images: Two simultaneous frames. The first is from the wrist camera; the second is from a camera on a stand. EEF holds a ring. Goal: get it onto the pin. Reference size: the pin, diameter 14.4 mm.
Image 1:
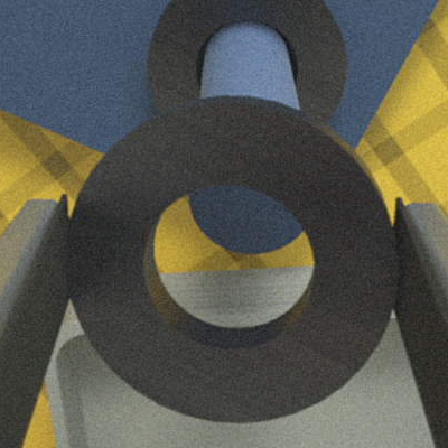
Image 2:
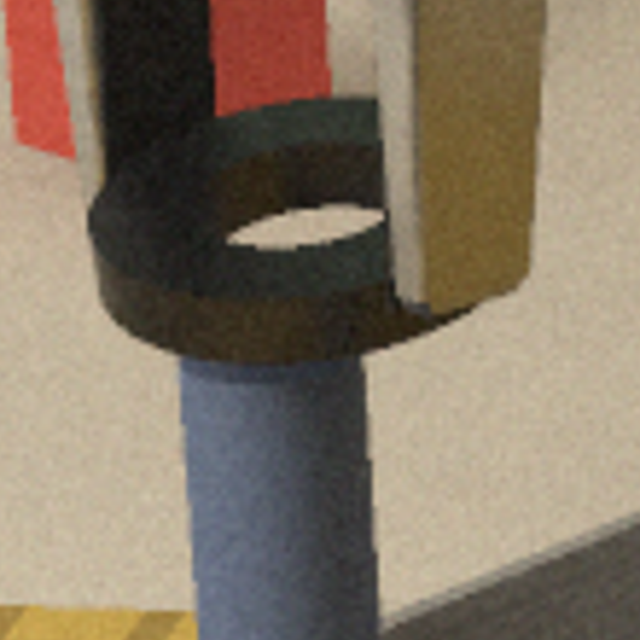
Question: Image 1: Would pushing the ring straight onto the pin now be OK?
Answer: Not yet. Tilt the ring's tail end 6 degrees right and 10 degrees away from the camera, pivoting on its leading end. Move the ring 2.2 mm right and 3.0 mm towards the camera. Then slide it straight on.
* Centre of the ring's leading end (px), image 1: (233, 251)
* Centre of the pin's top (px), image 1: (252, 196)
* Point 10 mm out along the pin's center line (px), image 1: (254, 237)
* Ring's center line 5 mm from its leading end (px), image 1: (228, 266)
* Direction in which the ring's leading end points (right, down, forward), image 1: [0.13, -0.20, 0.97]
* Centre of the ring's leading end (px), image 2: (312, 259)
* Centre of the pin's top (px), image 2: (270, 354)
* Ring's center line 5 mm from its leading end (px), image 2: (304, 201)
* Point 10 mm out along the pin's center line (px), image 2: (261, 229)
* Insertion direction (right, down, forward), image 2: [0.07, 0.97, 0.24]
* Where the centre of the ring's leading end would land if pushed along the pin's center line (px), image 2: (318, 350)
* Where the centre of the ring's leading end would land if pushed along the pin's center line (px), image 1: (233, 221)
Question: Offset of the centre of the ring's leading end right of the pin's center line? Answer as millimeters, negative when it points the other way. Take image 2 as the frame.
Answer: +3.7
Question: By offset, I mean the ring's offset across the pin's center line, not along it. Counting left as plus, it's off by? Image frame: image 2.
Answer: -3.7 mm
